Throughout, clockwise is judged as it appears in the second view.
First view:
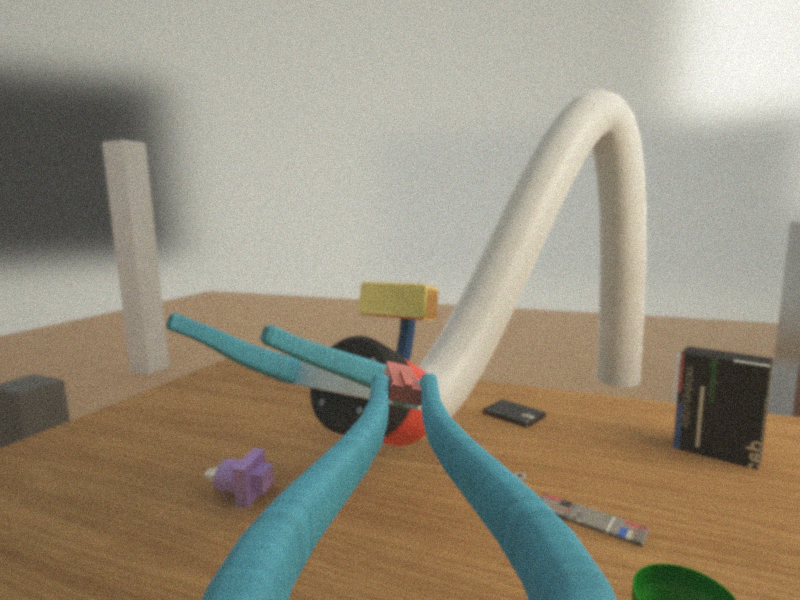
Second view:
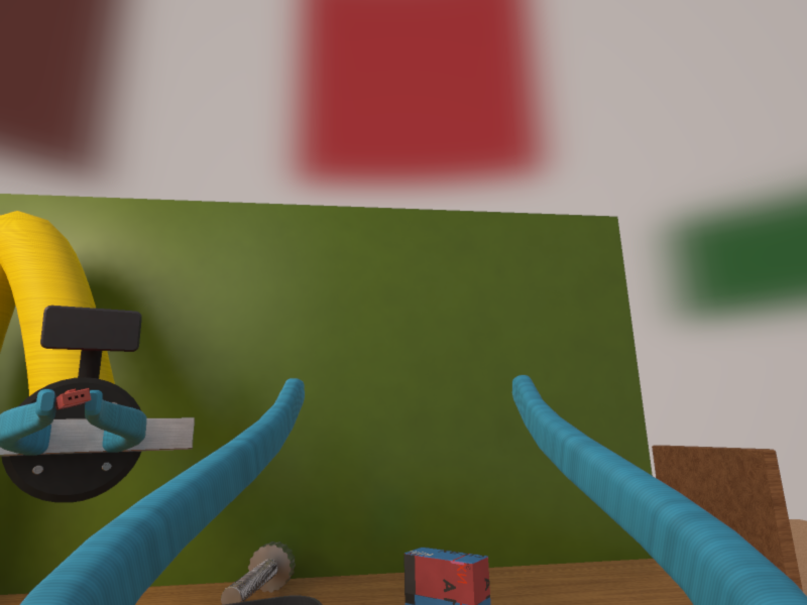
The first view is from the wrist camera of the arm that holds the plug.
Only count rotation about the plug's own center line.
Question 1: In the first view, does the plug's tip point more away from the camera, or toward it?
Away
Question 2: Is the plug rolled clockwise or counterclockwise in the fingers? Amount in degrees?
Counterclockwise, 16°
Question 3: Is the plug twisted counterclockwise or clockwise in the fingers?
Counterclockwise
